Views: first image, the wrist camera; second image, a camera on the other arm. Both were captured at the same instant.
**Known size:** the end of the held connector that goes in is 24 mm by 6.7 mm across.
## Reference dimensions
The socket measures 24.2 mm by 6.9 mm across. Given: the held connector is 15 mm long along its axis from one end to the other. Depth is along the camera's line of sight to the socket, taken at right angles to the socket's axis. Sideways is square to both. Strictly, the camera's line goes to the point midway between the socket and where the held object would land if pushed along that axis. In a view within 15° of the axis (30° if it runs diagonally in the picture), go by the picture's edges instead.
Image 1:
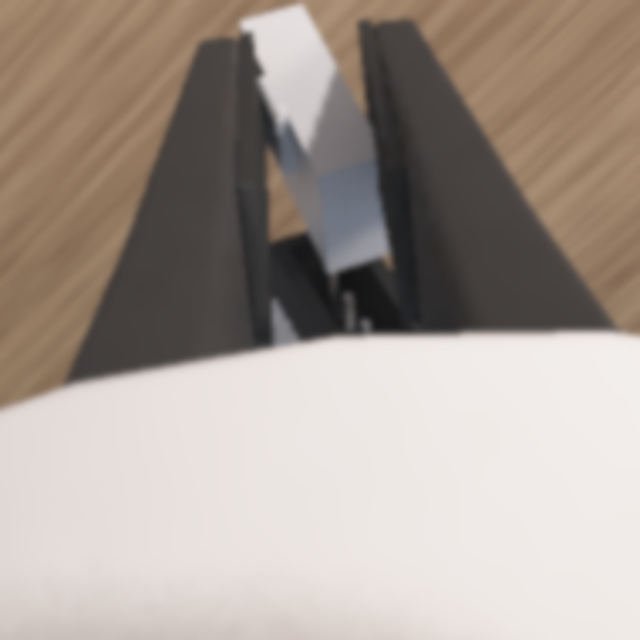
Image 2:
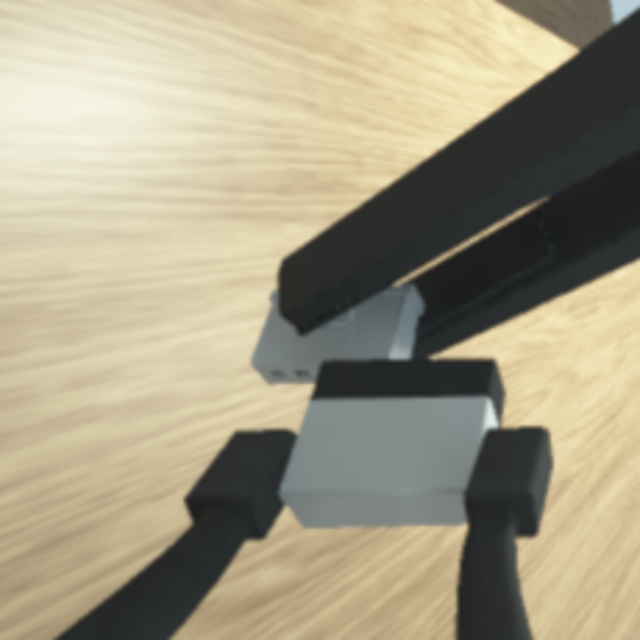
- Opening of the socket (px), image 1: (365, 313)
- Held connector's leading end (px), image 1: (320, 188)
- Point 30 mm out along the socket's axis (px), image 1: (362, 87)
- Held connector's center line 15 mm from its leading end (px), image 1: (309, 88)
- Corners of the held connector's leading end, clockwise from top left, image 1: (257, 126), (312, 110), (388, 255), (328, 274)
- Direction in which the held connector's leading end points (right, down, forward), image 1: [0.10, 0.78, 0.62]
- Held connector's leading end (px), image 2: (326, 372)
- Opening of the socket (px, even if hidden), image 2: (416, 378)
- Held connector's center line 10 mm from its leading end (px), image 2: (342, 324)
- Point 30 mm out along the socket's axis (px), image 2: (446, 248)
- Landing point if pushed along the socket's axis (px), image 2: (321, 388)
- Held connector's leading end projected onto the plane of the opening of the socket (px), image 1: (320, 210)

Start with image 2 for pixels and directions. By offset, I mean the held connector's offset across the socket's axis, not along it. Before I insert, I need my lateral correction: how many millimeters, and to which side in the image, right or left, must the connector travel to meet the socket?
13.7 mm, right

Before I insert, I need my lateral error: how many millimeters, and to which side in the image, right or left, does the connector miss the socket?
13.7 mm, left

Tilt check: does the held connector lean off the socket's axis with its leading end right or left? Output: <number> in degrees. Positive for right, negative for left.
0

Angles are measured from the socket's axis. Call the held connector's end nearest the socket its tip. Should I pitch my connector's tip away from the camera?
No.

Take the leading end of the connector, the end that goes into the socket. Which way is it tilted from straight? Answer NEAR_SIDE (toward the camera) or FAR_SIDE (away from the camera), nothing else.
FAR_SIDE

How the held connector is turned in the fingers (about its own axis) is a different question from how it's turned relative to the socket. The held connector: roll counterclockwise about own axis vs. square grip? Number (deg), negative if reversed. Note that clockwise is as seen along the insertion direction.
15

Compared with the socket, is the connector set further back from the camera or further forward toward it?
Further back

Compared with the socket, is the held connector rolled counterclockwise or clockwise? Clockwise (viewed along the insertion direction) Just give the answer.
Clockwise

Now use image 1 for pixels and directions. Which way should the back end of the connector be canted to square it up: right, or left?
It should be canted right.
